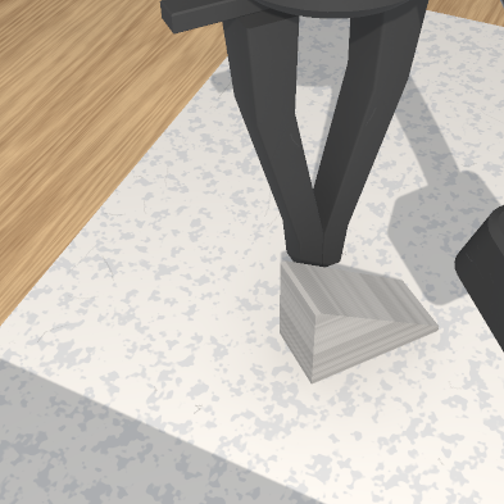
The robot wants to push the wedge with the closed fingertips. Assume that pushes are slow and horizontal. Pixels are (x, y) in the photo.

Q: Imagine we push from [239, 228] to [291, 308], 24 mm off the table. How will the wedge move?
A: It slides, and turns counterclockwise by about 20° (seen from above).
